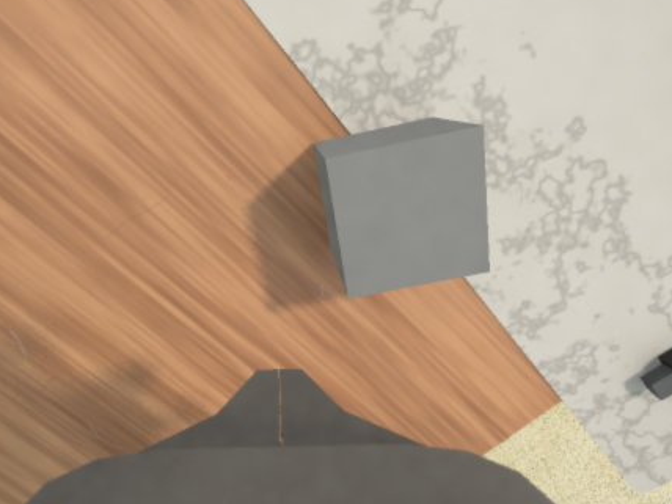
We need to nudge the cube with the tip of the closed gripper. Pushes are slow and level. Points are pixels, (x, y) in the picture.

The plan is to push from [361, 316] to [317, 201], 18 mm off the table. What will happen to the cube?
It slides, and turns clockwise by about 45° (seen from above).
